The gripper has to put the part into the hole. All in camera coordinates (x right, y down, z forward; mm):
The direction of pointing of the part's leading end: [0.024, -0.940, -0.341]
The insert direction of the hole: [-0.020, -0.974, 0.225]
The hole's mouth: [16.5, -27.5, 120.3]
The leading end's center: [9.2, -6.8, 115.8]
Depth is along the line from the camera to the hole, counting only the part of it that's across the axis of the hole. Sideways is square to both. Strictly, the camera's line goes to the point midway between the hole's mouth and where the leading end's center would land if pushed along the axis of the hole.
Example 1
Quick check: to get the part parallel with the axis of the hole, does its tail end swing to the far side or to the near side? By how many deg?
near side, 33 deg
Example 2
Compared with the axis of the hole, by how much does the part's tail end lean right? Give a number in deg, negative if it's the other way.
-6
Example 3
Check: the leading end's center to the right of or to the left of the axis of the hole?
left
